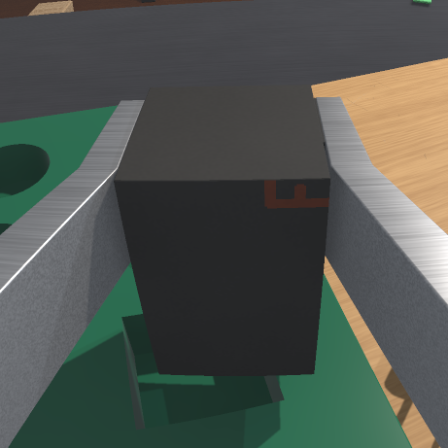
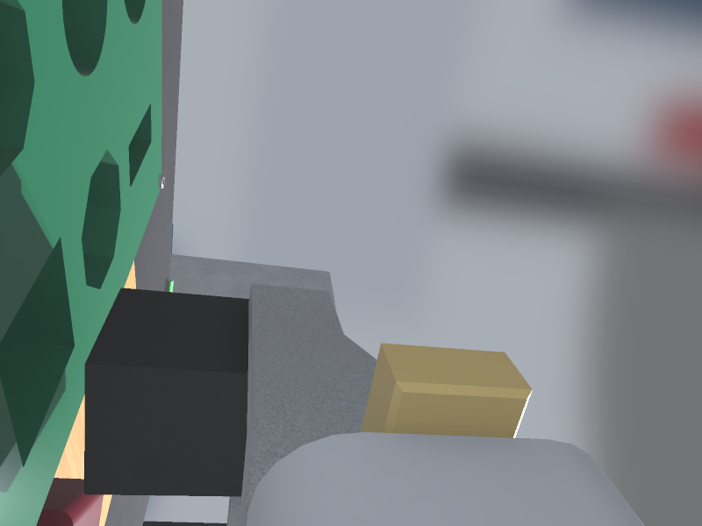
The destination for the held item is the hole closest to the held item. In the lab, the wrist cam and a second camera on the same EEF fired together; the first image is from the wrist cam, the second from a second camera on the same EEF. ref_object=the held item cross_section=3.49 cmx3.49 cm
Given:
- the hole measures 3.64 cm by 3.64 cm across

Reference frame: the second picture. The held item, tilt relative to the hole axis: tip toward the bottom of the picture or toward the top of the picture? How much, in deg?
down, 1°
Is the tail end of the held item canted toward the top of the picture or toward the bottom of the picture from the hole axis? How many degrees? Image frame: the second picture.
up, 1°
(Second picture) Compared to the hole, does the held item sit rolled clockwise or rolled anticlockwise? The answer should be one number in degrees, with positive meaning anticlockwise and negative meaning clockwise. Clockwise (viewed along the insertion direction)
-15
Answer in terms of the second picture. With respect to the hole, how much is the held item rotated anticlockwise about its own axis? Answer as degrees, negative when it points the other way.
-15
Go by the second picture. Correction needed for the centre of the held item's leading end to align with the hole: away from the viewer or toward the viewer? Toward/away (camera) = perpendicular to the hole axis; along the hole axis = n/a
toward
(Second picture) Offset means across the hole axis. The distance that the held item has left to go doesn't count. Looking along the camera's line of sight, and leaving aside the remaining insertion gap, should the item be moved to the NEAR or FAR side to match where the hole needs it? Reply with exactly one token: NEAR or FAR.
NEAR
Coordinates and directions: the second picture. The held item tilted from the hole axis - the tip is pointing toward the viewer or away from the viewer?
toward
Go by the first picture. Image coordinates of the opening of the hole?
(196, 357)
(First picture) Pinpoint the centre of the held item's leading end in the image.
(237, 318)
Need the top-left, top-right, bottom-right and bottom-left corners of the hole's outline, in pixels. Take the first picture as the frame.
(121, 317), (247, 294), (284, 399), (136, 429)
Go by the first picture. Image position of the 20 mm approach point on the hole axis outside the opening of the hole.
(187, 311)
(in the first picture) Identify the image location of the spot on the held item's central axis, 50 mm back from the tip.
(226, 147)
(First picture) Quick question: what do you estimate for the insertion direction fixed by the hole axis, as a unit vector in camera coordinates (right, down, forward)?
[0.02, 0.87, 0.49]
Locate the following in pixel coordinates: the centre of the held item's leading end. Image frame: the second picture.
(103, 384)
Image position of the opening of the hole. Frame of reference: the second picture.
(42, 348)
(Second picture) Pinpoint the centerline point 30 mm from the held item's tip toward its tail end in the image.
(230, 390)
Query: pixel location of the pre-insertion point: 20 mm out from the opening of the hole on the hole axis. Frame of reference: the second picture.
(135, 356)
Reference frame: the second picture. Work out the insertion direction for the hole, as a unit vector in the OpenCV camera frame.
[-0.98, -0.11, -0.18]
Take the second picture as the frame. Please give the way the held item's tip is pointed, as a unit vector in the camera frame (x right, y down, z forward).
[-0.97, -0.10, -0.22]
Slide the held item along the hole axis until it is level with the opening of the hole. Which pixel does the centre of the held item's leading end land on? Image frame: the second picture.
(50, 380)
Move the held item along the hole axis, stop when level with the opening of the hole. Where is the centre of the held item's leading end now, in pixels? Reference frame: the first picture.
(240, 346)
